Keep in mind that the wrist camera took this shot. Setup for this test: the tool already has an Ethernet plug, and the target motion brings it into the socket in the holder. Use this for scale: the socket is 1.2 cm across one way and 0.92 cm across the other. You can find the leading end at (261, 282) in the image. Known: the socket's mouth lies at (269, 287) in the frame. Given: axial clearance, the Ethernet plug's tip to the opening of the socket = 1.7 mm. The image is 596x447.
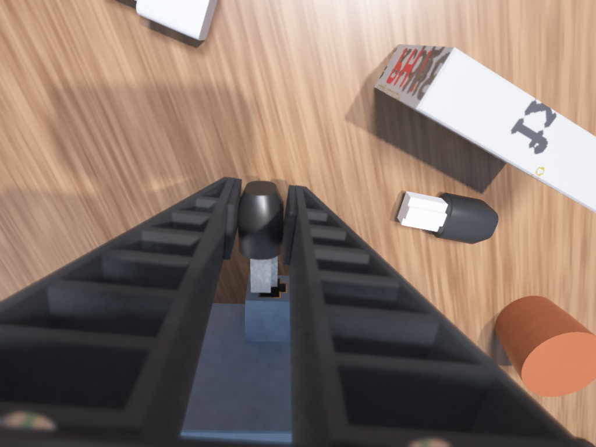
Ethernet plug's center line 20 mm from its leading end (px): (261, 233)
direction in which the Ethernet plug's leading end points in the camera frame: [-0.04, 0.88, 0.48]
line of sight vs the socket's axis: 57°
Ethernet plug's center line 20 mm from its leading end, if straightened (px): (263, 231)
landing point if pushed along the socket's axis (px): (261, 286)

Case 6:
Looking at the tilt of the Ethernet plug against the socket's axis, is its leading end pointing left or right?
right

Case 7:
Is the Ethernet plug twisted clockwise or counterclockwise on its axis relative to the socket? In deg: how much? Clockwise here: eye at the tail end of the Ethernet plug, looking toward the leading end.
0°

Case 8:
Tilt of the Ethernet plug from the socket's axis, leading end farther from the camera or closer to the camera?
farther

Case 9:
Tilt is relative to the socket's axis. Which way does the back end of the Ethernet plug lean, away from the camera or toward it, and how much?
Toward the camera, 4 degrees.
